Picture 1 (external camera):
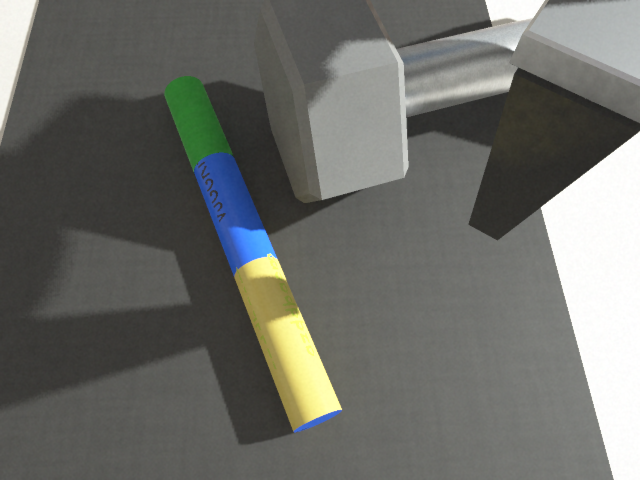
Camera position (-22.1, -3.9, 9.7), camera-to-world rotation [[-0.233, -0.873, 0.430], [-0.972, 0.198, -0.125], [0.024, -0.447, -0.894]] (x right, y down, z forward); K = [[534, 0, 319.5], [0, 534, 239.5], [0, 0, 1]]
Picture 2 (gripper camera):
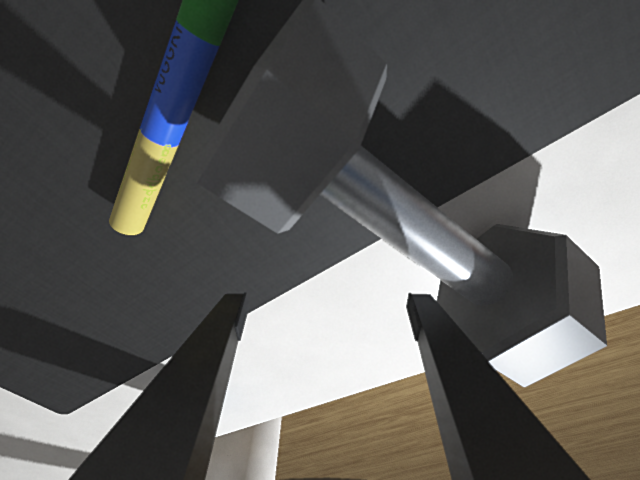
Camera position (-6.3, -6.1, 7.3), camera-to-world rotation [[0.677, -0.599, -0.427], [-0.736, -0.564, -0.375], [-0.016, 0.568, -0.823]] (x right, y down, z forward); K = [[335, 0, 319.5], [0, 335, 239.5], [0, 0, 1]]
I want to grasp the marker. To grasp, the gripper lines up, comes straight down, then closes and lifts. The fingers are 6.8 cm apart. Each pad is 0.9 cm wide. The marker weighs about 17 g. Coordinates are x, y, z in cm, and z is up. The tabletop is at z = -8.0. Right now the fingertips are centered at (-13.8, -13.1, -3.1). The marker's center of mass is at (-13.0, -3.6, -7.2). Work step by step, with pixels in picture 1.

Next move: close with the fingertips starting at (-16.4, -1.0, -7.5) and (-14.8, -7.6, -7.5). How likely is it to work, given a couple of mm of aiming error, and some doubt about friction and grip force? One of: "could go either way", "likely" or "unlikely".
Open fingertips: (181, 341) and (362, 257)
Their height above the table: 0.5 cm
Way in: clear.
The fingers overlap it by 1.1 cm from their tips.
Width at the pads: 1.5 cm
Once gripped, the pads press on it head-on.
Weight: about 17 g
Center of mass: (240, 230), 2.7 cm horizontally from the middle of where it's gripped
The pads can hold that.
Answer: likely
